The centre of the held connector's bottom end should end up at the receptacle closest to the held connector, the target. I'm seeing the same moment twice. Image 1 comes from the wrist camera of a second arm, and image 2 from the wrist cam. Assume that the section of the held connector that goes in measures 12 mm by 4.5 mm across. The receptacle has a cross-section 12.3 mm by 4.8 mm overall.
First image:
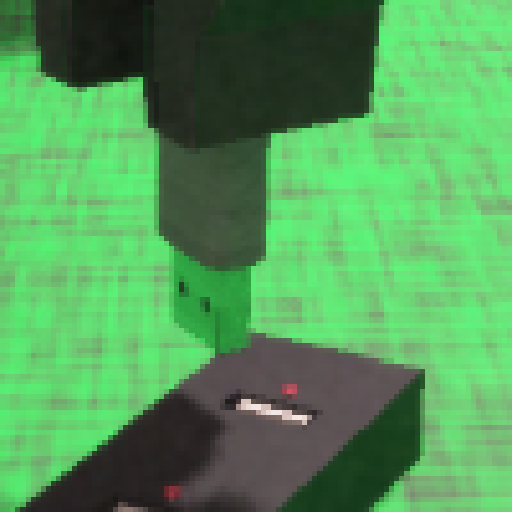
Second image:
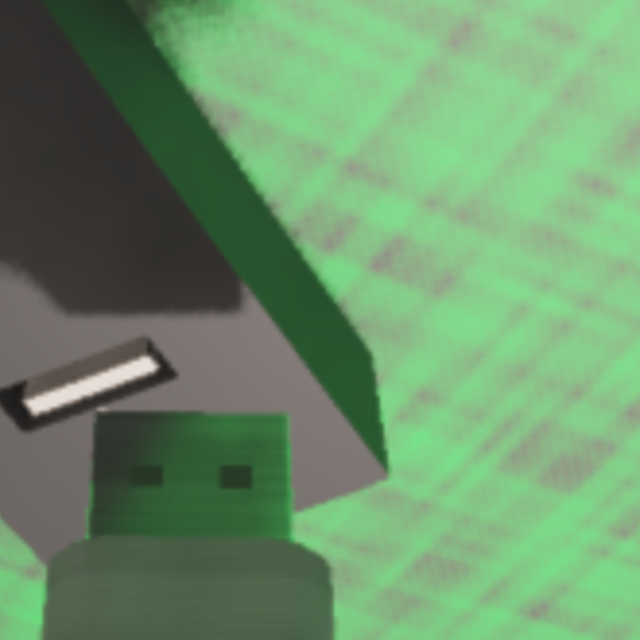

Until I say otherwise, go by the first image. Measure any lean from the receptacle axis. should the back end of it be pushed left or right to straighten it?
left

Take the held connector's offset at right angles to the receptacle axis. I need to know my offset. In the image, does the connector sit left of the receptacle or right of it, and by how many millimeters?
Left of it, 7.6 mm

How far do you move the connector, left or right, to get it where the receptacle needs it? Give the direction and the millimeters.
7.6 mm right

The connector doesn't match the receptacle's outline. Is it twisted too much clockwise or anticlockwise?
clockwise

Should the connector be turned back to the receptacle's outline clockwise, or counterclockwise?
counterclockwise

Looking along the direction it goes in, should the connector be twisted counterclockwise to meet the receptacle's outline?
Yes.

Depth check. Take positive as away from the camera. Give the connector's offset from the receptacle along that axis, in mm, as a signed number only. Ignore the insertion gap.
+3.5
